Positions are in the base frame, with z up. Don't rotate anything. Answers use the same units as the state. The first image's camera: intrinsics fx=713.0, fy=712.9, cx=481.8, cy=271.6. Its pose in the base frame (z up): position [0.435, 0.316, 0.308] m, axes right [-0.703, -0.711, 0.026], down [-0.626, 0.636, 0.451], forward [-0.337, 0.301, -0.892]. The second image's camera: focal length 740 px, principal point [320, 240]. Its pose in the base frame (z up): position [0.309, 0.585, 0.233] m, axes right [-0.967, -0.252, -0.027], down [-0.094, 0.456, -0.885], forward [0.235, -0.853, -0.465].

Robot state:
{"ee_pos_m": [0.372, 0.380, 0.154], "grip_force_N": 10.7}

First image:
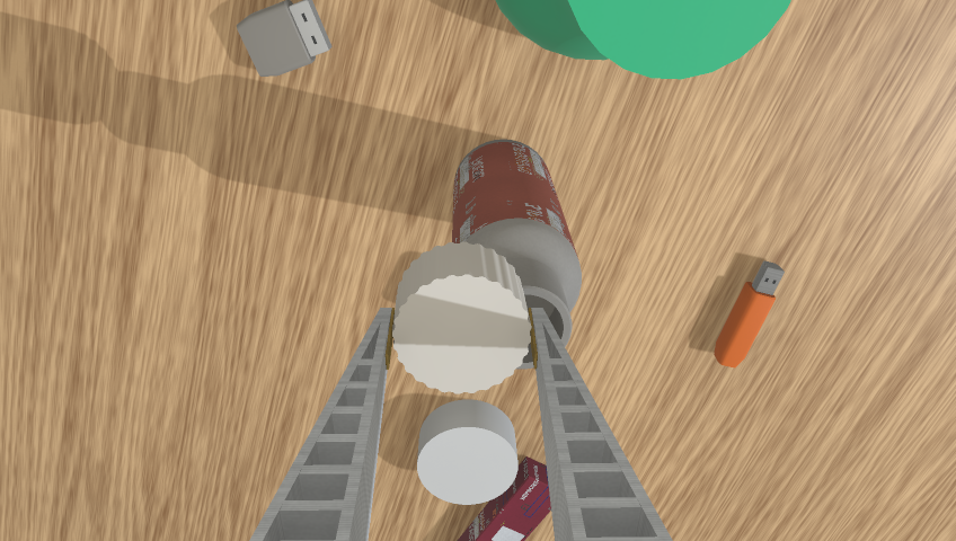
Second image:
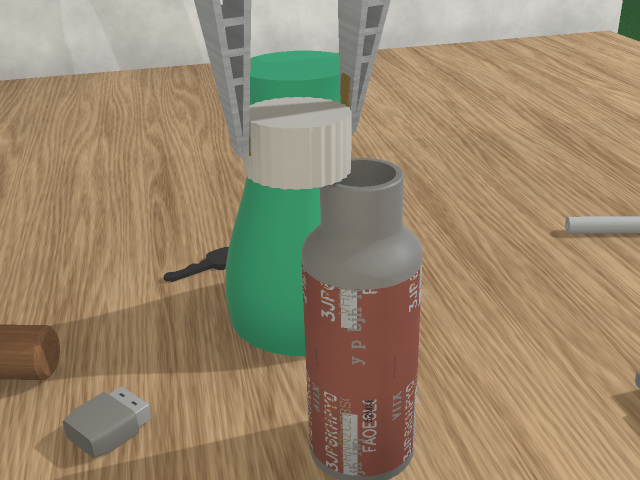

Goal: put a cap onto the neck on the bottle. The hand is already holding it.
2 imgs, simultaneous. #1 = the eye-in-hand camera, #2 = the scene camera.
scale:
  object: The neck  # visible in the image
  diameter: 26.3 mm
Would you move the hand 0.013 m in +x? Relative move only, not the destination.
[0.013, 0.000, 0.000]
